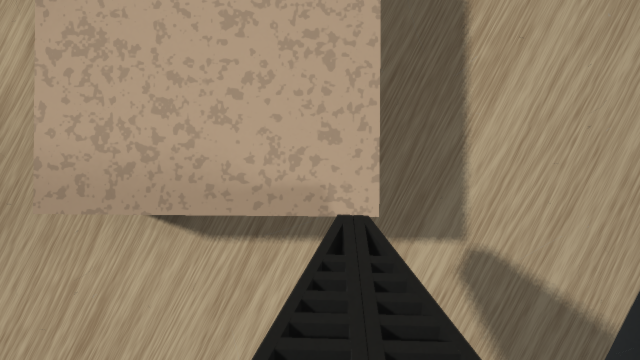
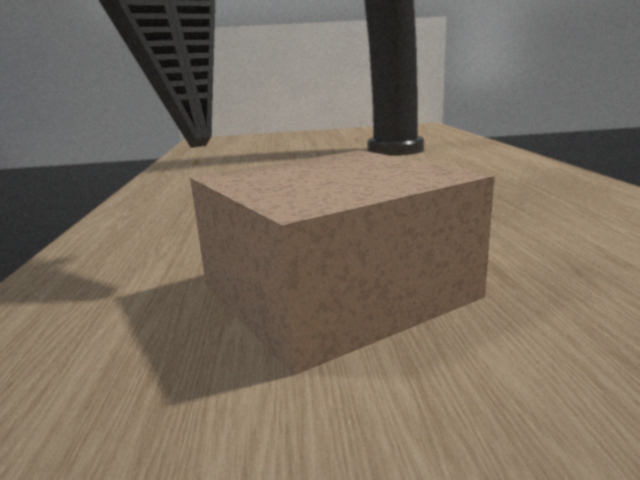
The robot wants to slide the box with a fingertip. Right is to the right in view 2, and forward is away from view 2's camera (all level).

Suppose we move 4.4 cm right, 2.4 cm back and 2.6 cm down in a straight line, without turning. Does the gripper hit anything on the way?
Yes.
